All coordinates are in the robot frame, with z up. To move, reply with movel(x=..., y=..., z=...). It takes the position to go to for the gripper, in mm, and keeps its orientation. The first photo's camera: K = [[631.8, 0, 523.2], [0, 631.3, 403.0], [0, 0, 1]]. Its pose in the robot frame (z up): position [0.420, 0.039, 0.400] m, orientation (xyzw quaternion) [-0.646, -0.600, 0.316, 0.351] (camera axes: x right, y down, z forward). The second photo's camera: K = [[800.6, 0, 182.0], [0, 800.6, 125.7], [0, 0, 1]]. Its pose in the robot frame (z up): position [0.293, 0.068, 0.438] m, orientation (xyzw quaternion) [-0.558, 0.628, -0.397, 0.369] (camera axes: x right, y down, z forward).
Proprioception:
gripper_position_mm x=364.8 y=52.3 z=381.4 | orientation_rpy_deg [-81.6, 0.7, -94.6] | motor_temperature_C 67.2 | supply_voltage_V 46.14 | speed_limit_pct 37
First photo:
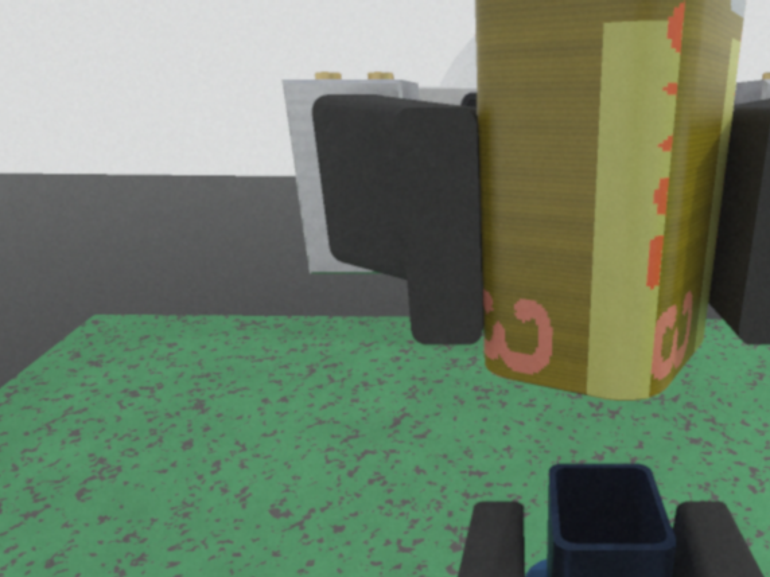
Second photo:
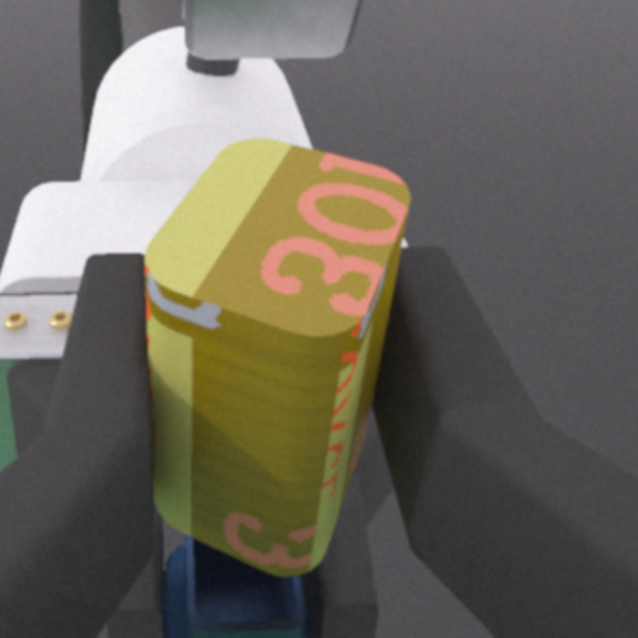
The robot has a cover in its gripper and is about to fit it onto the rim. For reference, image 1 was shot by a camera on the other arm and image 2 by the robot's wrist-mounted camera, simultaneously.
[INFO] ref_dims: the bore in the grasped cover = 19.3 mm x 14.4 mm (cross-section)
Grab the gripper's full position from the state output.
x=364.8 y=52.3 z=381.4

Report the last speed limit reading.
37%

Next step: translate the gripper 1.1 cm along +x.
movel(x=375.8, y=52.3, z=381.4)
